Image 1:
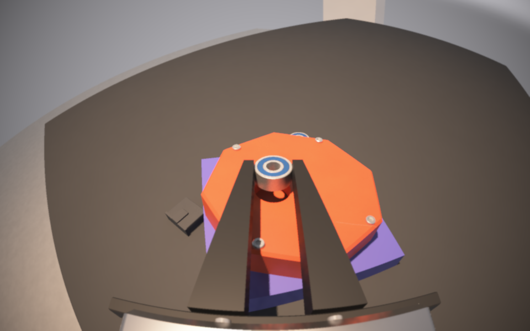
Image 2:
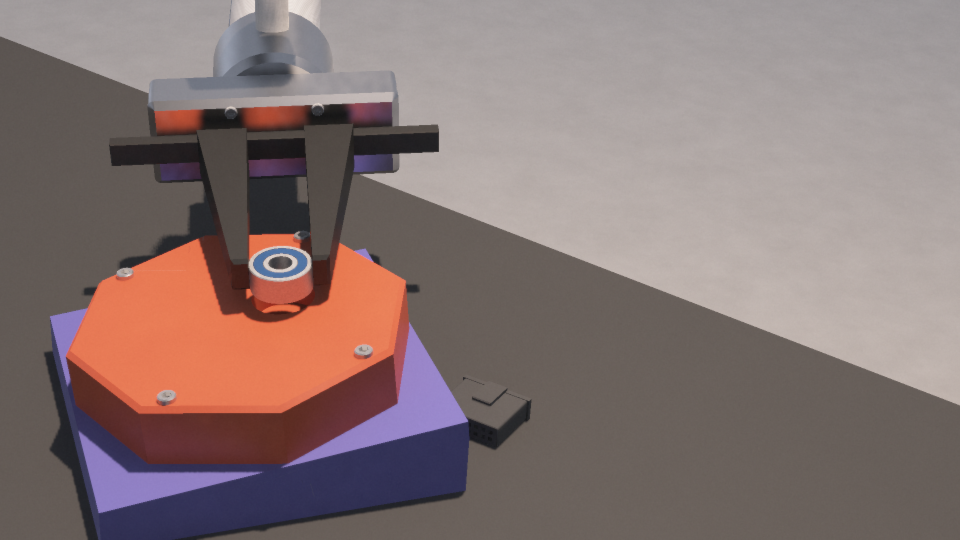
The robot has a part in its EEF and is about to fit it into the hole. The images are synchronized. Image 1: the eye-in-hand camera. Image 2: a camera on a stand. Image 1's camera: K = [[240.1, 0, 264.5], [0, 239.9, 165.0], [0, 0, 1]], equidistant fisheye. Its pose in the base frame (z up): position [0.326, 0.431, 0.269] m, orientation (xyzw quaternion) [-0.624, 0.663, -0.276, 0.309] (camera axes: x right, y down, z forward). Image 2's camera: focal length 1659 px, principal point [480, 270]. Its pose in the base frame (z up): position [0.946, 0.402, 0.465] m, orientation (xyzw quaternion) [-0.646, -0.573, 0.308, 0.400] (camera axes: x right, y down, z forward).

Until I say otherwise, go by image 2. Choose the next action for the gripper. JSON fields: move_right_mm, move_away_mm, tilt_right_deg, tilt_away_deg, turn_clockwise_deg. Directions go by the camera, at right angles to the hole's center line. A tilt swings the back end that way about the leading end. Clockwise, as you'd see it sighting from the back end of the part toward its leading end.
{"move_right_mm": 0.1, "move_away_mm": 2.6, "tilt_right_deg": -3, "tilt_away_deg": 3, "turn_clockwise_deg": 0}
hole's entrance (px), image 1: [272, 189]
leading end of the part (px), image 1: [273, 178]
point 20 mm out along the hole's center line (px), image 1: [274, 164]
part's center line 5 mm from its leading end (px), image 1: [273, 172]
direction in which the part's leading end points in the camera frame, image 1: [0.01, 0.80, 0.60]
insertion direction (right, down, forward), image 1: [-0.04, 0.77, 0.64]
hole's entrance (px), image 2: [283, 296]
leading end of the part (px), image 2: [281, 285]
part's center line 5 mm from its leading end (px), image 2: [281, 274]
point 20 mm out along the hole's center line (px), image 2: [277, 249]
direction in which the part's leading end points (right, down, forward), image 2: [-0.02, 0.83, 0.55]
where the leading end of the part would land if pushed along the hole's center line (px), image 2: [283, 300]
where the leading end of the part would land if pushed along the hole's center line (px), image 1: [272, 186]
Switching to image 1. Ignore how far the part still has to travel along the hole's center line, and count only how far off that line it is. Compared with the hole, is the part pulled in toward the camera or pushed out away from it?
Pushed out
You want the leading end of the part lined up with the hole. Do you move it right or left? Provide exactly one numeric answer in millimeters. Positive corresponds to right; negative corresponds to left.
0.3
